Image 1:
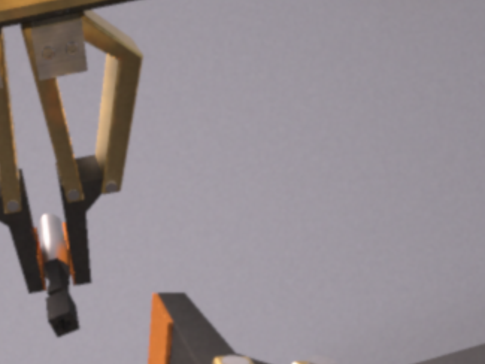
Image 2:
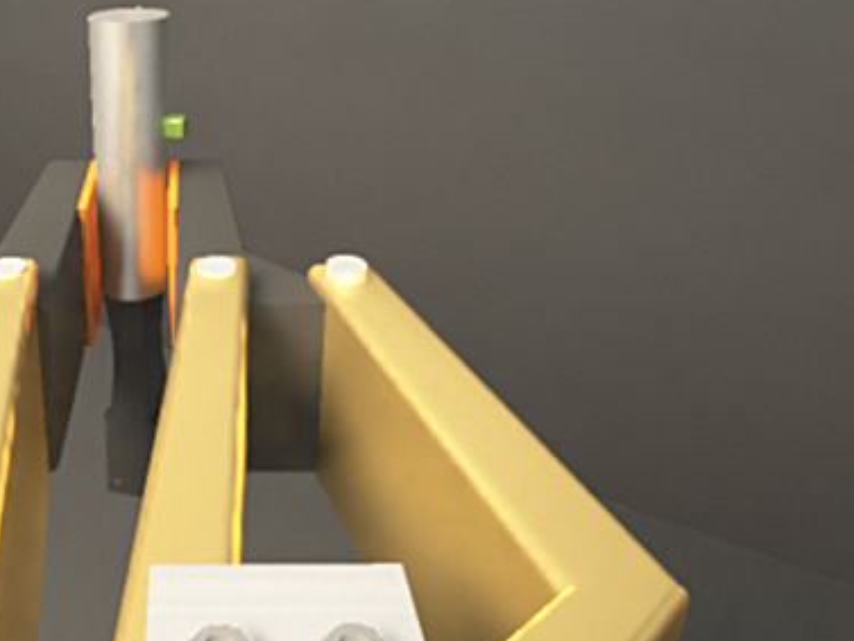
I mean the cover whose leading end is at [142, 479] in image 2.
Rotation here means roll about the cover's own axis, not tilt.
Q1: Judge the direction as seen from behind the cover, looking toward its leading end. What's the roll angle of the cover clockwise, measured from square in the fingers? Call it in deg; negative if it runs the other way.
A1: 15.5
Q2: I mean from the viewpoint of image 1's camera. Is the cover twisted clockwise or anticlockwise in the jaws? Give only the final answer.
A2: Anticlockwise
